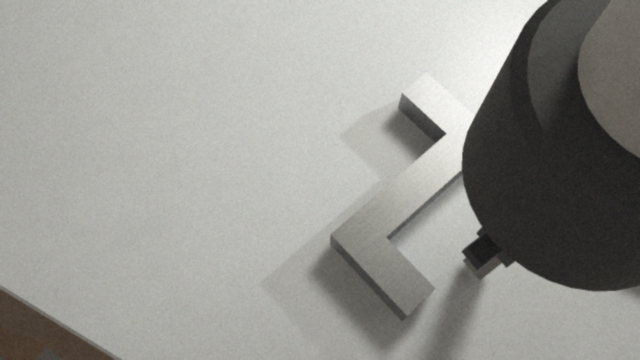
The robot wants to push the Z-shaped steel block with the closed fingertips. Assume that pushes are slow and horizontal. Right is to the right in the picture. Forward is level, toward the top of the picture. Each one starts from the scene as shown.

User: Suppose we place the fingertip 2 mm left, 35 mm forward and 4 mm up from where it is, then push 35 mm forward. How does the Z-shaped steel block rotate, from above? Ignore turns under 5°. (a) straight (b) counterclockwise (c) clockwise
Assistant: b

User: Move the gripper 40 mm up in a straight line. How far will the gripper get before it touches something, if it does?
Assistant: All the way

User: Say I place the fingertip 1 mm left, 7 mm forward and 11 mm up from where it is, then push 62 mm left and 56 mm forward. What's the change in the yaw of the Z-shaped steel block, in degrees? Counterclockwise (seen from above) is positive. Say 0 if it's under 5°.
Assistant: -23

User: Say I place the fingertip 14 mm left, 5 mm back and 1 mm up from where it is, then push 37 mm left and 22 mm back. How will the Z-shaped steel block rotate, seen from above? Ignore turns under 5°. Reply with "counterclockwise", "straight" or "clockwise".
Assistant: clockwise

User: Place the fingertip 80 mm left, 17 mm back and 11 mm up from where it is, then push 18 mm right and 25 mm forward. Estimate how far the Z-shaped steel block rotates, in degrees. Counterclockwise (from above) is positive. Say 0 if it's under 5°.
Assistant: 0

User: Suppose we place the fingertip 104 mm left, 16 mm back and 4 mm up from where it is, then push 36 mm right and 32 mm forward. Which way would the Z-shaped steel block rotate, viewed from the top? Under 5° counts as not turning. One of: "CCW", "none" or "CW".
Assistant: none

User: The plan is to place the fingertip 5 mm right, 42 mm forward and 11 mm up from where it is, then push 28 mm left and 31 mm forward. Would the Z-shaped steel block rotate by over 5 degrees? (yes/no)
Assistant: yes
